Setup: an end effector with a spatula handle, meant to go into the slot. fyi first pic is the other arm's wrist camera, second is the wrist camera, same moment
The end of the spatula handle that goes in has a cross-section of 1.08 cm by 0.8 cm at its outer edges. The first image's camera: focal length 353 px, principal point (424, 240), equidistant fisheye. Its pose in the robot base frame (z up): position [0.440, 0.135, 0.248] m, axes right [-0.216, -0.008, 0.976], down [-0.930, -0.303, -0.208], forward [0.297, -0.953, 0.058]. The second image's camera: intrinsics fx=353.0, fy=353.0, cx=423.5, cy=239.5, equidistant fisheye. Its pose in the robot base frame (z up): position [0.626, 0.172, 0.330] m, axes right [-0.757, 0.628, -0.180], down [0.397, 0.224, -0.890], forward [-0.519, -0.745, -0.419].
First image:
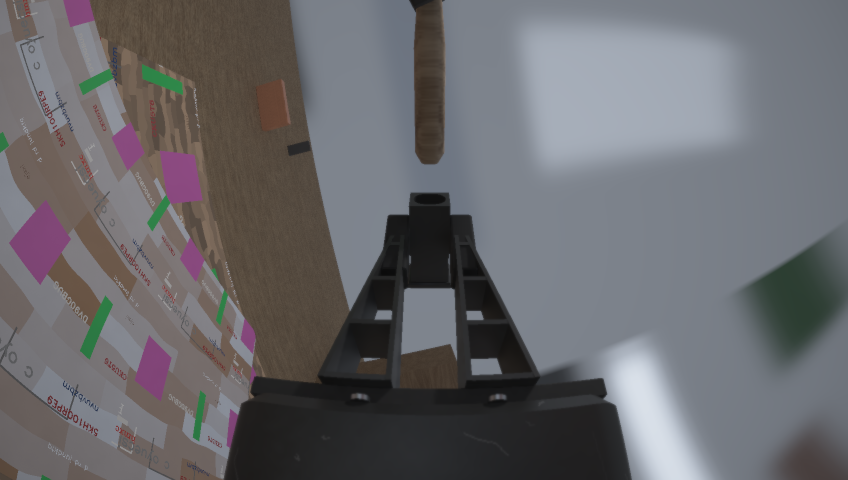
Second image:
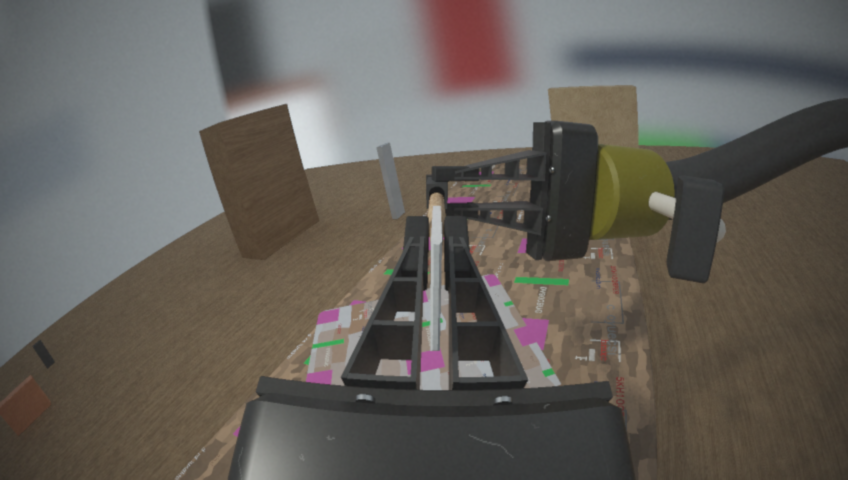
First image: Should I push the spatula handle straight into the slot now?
Yes. It's lined up and straight, so guide it straight in.
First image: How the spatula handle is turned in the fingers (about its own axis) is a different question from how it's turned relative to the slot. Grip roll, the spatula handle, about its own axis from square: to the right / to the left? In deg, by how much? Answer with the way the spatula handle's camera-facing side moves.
0°
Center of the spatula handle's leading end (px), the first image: (429, 162)
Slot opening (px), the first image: (429, 198)
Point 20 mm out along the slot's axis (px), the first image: (429, 150)
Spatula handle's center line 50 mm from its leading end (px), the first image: (429, 27)
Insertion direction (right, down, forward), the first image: [0.01, 0.85, 0.52]
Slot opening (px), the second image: (436, 196)
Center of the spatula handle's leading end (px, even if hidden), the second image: (436, 201)
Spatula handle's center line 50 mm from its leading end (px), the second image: (436, 222)
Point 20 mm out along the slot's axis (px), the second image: (436, 202)
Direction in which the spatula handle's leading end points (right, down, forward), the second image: [0.04, -0.30, 0.95]
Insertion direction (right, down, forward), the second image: [0.04, -0.30, 0.95]
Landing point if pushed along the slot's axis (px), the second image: (436, 196)
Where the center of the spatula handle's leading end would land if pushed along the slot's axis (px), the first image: (429, 198)
